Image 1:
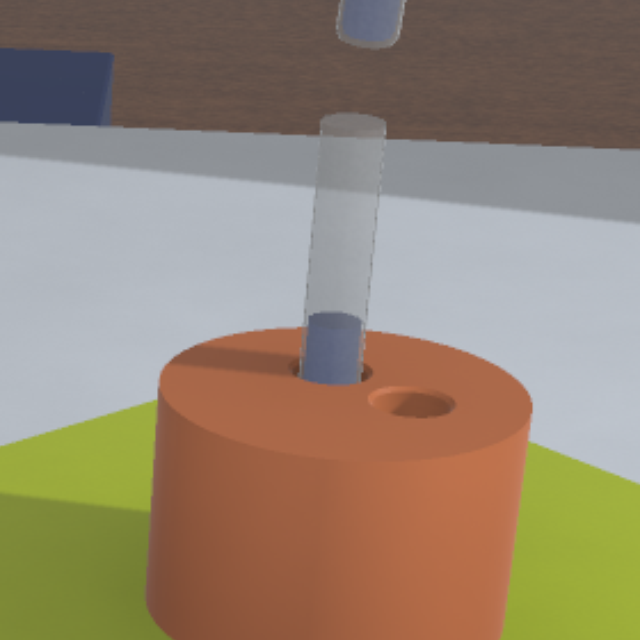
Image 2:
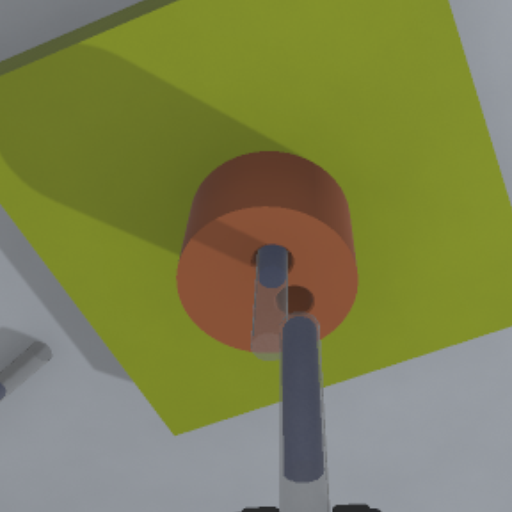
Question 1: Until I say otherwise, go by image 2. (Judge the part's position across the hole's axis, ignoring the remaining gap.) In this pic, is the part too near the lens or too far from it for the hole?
Too near

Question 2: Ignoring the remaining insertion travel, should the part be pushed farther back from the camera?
Yes.

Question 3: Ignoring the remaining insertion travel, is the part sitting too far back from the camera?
No.

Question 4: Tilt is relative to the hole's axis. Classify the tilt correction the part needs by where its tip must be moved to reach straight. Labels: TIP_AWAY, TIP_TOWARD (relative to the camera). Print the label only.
TIP_AWAY

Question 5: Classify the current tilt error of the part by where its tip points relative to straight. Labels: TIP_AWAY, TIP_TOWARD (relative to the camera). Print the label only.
TIP_TOWARD

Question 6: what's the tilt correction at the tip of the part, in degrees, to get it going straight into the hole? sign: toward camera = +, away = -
-8°

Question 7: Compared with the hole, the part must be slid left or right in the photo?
Left

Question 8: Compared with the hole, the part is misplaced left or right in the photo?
Right
